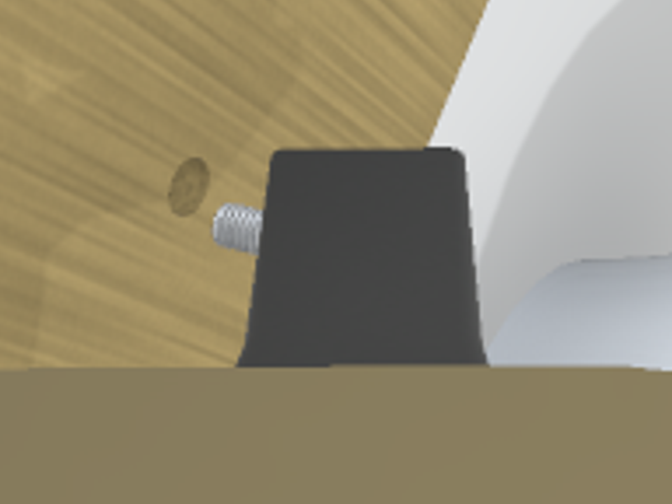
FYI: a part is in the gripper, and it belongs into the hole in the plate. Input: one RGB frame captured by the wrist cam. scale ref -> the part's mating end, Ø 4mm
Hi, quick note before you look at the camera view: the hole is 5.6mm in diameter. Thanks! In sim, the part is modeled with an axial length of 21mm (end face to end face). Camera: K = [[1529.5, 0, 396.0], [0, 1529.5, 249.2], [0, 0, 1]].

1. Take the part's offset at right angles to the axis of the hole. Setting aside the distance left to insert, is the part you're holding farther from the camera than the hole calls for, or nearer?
Nearer
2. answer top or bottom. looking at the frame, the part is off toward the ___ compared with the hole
bottom
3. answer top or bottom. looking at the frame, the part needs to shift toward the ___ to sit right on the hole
top
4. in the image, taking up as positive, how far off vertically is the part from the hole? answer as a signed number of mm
-2.0 mm
